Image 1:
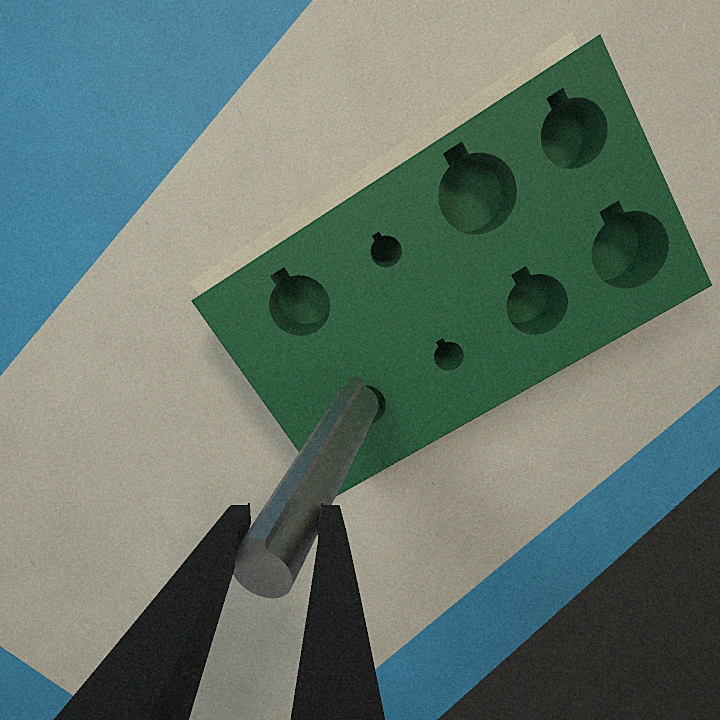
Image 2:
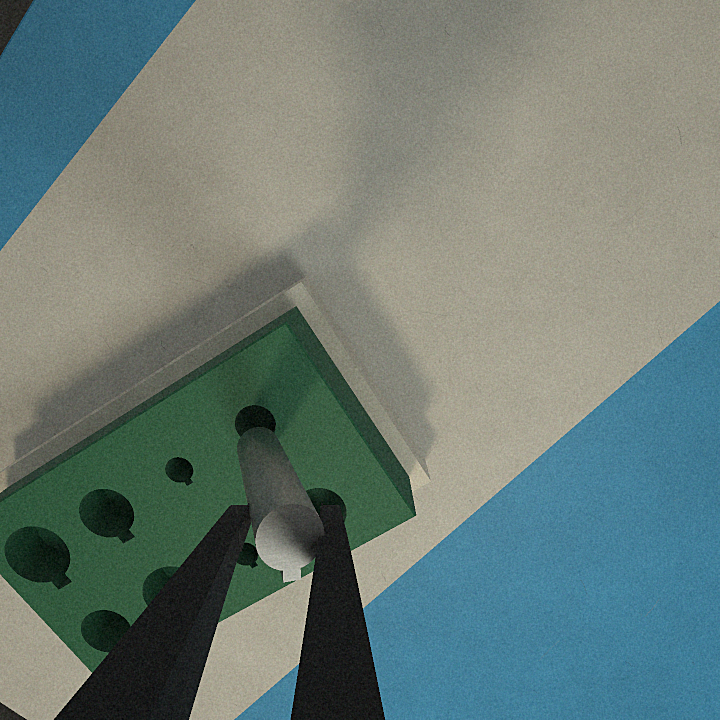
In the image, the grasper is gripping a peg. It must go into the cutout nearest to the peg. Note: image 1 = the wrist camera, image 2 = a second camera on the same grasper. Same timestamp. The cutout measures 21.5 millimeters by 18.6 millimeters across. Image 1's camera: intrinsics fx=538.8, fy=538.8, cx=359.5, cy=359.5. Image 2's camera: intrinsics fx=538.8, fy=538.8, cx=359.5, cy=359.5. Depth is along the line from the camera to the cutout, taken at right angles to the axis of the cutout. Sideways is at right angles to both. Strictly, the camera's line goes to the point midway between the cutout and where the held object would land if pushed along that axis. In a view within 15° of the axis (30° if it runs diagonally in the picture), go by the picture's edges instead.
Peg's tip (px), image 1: [357, 402]
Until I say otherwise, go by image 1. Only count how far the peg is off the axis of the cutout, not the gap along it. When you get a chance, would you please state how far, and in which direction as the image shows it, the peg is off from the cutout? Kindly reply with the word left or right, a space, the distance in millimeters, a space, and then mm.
left 3.3 mm
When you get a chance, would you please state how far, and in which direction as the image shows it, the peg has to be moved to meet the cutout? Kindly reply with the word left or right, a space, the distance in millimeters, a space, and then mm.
right 3.3 mm
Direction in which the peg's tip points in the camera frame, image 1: [0.27, -0.41, 0.87]
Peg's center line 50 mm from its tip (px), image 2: [271, 484]
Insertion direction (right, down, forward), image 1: [0.00, -0.27, 0.96]
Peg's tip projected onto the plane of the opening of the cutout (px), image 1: [357, 393]
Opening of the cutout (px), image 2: [255, 424]
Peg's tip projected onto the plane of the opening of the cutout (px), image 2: [263, 436]
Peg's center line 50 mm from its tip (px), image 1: [317, 473]
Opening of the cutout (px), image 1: [365, 405]
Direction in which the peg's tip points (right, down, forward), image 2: [-0.27, -0.09, 0.96]
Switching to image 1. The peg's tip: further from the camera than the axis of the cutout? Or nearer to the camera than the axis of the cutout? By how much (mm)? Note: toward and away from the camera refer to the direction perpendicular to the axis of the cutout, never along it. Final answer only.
Nearer, 5.8 mm
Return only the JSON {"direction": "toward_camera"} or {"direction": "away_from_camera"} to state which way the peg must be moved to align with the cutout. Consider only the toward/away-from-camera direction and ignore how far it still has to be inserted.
{"direction": "away_from_camera"}
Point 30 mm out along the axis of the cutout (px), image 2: [241, 453]
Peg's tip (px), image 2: [258, 447]
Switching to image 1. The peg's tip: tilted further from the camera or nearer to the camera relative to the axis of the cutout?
Nearer
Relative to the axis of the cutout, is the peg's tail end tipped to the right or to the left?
Left
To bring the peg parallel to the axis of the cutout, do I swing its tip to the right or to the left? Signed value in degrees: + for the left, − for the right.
15.7
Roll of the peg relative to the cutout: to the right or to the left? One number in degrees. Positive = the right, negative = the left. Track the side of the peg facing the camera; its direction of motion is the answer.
31.9
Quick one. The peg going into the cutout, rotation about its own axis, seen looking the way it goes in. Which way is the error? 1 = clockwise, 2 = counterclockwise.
1
